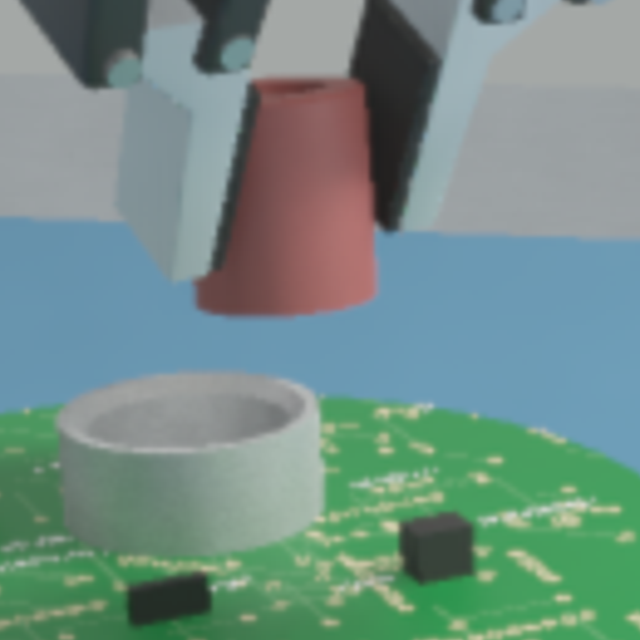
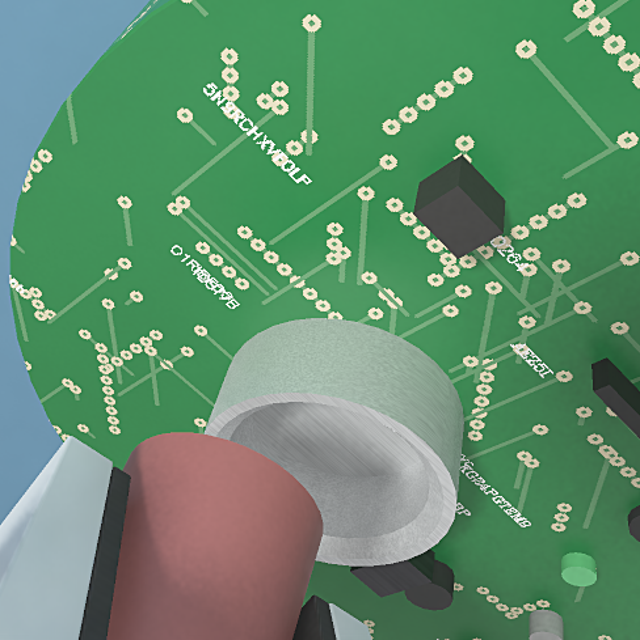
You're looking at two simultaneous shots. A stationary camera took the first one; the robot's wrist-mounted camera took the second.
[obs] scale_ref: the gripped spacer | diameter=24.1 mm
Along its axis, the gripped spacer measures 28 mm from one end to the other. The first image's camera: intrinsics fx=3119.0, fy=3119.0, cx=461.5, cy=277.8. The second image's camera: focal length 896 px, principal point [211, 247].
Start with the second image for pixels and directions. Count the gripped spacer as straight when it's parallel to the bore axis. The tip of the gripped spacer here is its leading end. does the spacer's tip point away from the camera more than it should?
no
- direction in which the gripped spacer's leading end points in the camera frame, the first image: [0.06, 0.98, 0.20]
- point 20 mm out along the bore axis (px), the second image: [290, 622]
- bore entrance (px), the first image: [187, 410]
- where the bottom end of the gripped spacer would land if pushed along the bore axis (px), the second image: [250, 417]
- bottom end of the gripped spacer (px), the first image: [286, 298]
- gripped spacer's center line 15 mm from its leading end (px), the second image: [175, 619]
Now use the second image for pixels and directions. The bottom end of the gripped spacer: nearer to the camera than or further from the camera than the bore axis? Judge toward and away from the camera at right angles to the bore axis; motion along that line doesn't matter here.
nearer
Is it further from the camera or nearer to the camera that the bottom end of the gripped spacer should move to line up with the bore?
further
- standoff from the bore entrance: 13 mm
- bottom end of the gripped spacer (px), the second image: [222, 502]
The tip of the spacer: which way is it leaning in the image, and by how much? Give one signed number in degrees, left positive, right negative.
-3°
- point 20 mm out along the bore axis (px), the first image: [178, 263]
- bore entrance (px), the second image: [322, 485]
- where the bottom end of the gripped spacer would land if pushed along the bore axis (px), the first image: [291, 394]
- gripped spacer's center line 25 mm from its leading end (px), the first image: [272, 110]
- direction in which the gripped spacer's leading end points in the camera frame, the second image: [0.33, -0.62, 0.71]
